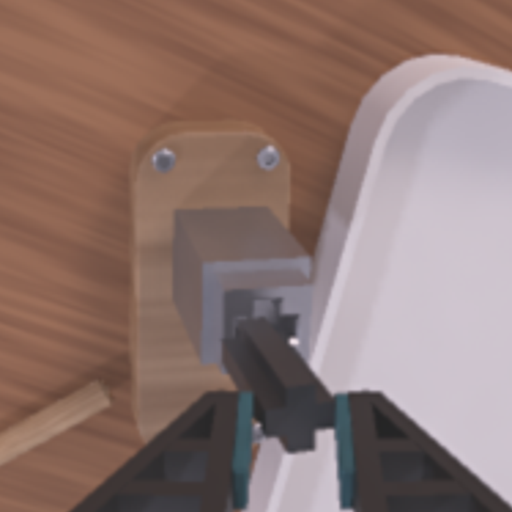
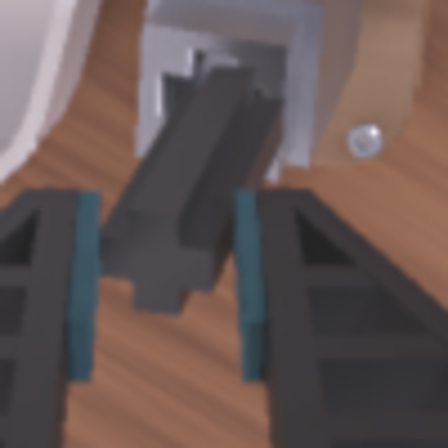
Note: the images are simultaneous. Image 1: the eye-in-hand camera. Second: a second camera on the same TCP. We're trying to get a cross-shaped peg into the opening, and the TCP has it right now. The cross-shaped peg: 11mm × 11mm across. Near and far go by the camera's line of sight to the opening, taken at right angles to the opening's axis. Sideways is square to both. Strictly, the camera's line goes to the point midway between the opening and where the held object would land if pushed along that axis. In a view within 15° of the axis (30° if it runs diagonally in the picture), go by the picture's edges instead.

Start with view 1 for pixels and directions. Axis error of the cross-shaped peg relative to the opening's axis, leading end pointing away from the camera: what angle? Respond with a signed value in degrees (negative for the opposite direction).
3
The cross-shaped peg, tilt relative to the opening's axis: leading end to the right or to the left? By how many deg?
Left, 2 deg
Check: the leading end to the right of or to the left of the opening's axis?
Left
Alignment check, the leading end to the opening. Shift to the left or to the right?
Right
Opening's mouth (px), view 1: (267, 330)
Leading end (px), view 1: (252, 347)
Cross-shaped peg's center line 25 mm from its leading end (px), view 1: (292, 406)
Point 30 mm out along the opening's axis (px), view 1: (316, 409)
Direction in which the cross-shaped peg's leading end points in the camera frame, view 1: [-0.28, -0.29, 0.92]
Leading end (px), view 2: (234, 112)
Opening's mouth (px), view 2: (210, 103)
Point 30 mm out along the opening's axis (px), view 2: (129, 230)
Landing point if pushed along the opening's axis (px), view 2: (243, 97)
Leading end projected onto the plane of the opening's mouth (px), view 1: (247, 338)
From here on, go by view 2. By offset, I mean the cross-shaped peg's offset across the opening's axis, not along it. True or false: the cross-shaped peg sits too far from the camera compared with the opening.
False
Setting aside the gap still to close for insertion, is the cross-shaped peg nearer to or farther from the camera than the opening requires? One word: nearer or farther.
nearer
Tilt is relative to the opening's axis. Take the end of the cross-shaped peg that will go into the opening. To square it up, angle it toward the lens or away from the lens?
Away from the lens
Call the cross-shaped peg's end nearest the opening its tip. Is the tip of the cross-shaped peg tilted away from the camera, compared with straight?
No
